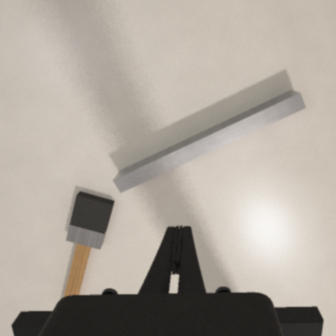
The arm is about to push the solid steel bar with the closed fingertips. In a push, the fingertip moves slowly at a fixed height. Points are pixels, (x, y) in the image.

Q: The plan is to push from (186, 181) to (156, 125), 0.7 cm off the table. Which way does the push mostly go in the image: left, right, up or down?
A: up

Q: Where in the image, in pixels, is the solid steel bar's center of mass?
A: (205, 141)

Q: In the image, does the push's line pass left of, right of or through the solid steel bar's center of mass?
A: Left of it

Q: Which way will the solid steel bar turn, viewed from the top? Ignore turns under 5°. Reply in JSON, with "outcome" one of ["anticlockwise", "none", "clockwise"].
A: {"outcome": "clockwise"}
